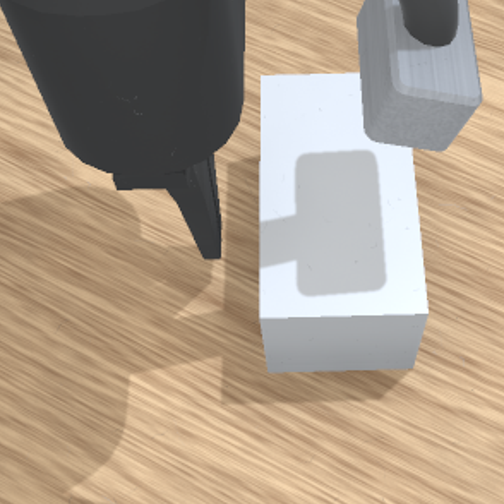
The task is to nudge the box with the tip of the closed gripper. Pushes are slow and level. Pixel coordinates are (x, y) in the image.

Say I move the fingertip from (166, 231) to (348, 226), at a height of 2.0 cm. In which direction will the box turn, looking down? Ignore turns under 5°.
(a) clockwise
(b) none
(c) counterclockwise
b
